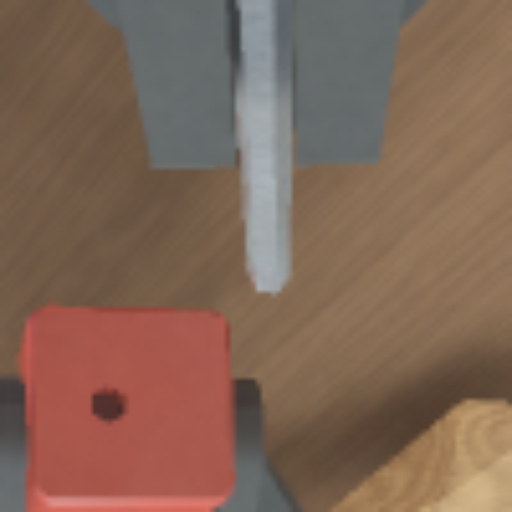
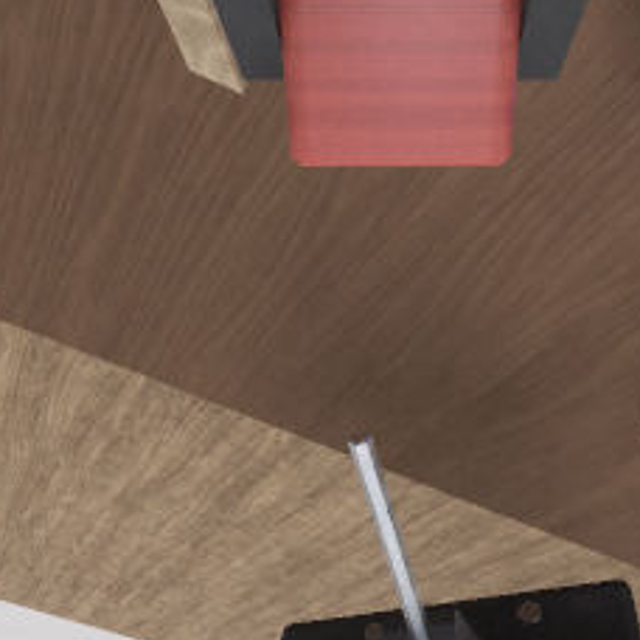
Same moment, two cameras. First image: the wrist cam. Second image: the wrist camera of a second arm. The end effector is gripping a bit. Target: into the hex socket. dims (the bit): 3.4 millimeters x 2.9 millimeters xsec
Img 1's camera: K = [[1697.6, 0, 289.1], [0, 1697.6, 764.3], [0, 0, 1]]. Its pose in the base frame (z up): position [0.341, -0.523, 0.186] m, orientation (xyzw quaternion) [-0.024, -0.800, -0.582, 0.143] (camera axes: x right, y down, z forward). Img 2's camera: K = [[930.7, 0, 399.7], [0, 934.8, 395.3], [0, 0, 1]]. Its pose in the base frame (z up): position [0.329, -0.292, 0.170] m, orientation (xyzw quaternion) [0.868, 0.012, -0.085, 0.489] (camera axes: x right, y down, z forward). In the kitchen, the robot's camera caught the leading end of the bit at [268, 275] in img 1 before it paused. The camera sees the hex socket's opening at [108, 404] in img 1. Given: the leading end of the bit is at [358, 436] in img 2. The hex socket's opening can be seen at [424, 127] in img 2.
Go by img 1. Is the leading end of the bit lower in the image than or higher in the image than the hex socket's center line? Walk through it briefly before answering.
Tip at [268, 275], hex socket at [108, 404]
Gap along the axis ≈ 45.4 mm
Pushed straight in, it lands at [185, 379]
Its miss has a component of 27.7 px toward the top of the picture
Scale that way ≈ 9.36 px/mm
Offset = 27.7 / 9.36 = 3.0 mm
Answer: higher

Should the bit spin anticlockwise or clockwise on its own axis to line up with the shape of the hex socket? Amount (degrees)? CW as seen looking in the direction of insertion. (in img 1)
Can't tell exactly from this view: somewhere between 44 deg clockwise and 6 deg clockwise. A closer look or another angle would help.

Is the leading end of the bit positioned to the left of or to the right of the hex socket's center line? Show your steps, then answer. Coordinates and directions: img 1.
Tip at [268, 275], hex socket at [108, 404]
Gap along the axis ≈ 45.4 mm
Pushed straight in, it lands at [185, 379]
Its miss has a component of 76.5 px to the right
Scale that way ≈ 9.26 px/mm
Offset = 76.5 / 9.26 = 8.3 mm
Answer: right

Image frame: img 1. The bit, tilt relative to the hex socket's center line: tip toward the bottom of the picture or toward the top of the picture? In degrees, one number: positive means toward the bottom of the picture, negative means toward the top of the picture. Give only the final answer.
1

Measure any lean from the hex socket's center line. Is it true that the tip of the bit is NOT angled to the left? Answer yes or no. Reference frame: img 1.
yes
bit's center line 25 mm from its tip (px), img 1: [266, 176]
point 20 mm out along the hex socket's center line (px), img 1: [131, 367]
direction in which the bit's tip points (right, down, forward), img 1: [0.00, -0.02, 1.00]
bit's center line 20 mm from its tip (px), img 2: [389, 534]
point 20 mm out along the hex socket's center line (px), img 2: [421, 289]
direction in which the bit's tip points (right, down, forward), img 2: [-0.21, -0.76, -0.61]
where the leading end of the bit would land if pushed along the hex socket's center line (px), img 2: [347, 117]

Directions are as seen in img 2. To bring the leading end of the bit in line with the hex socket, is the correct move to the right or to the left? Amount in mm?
8.3 mm right

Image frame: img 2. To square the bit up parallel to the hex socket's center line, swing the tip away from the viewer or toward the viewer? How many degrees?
1 deg away

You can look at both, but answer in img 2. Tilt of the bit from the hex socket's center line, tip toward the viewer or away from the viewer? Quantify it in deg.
1 deg toward
